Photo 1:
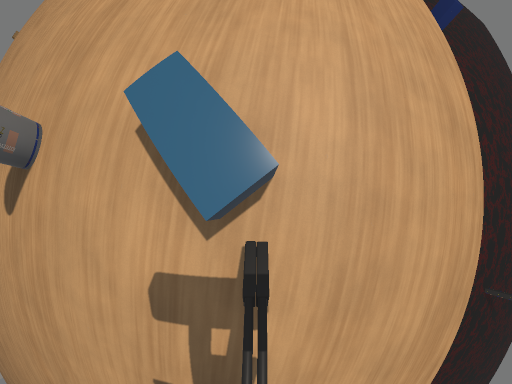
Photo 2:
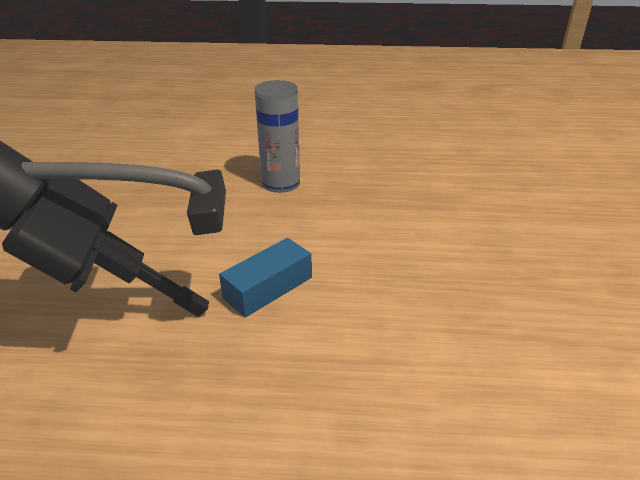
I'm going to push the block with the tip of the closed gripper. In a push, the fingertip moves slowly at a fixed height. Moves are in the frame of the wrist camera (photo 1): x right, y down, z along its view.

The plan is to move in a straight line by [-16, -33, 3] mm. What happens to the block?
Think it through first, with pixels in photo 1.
The push goes from [256, 249] to [228, 188].
In photo 1, it goes mostly up.
The center of mass is at [195, 130]. Projected to the push's height, it's at [200, 137].
The push's line passes through the center of mass.
Pushing up, through the center of mass, slides it with almost no turn.
Answer: It slides along with almost no turn.
